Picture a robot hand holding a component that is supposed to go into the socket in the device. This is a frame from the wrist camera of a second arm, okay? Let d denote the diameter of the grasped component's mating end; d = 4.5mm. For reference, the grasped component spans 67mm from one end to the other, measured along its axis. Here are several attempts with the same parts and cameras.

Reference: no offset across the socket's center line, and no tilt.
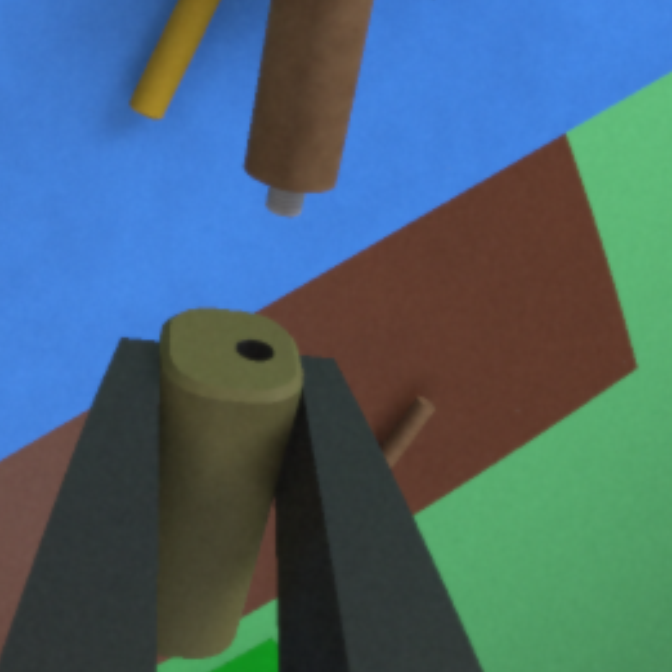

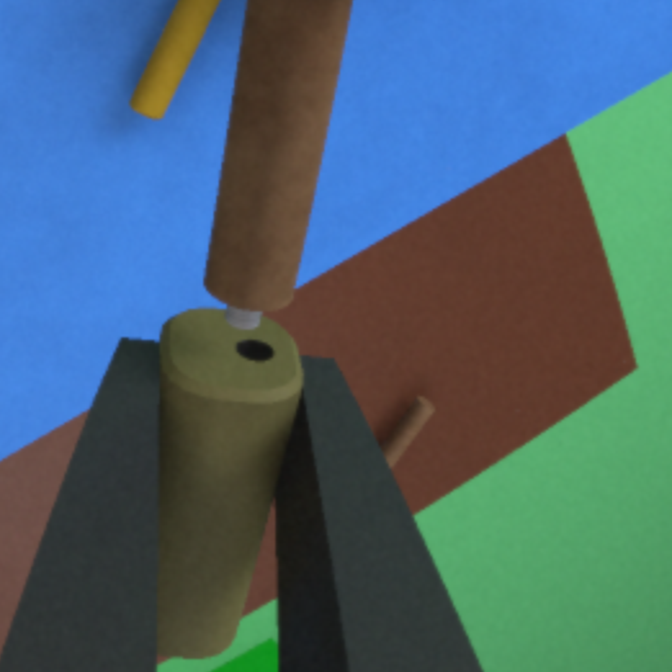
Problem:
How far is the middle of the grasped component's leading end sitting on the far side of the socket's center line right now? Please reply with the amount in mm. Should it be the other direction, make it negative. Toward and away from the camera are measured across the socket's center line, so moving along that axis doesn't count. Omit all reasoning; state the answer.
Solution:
-3.3
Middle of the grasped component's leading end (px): (242, 320)
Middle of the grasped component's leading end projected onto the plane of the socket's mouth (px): (234, 359)

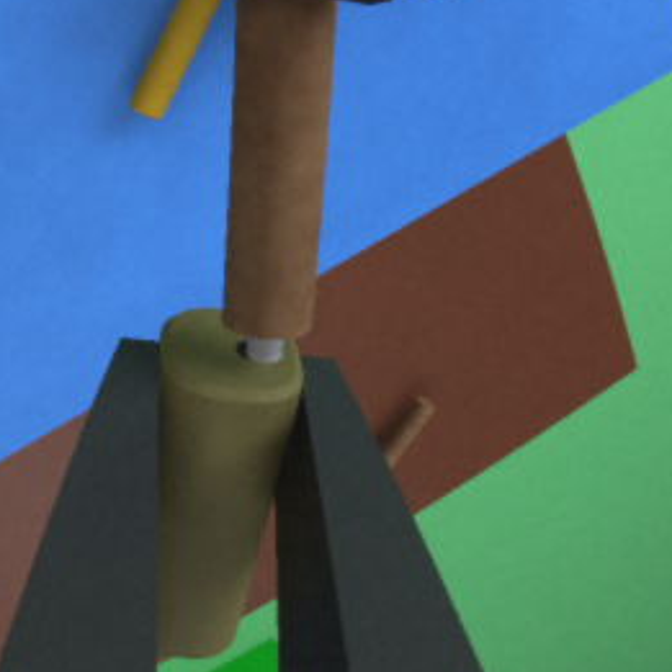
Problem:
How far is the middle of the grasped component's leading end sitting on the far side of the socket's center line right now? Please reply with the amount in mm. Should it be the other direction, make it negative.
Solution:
-4.9
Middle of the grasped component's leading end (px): (263, 355)
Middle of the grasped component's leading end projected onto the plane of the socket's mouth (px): (260, 371)

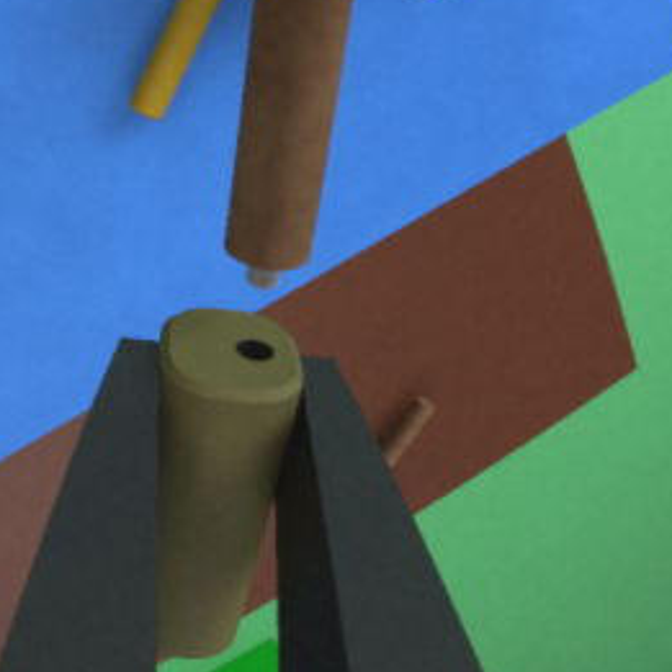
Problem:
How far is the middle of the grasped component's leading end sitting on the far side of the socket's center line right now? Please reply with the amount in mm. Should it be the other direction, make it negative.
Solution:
3.8
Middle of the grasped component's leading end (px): (262, 281)
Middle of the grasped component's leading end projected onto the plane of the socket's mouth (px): (251, 334)
